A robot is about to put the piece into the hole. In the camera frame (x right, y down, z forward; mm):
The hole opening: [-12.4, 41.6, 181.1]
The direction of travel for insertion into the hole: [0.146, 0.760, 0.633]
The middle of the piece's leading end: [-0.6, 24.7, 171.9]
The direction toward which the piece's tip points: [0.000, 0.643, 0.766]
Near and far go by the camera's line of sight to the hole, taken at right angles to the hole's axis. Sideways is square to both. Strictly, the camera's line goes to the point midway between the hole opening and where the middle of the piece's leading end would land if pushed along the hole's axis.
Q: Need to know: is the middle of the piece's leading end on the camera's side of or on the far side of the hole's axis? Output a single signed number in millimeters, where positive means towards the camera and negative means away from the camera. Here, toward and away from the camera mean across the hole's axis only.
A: 0

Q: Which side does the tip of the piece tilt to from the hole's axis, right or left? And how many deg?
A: left, 6°

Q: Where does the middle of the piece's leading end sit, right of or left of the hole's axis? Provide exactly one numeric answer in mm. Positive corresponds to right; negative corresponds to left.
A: 15

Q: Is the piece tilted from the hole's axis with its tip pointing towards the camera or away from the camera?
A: away
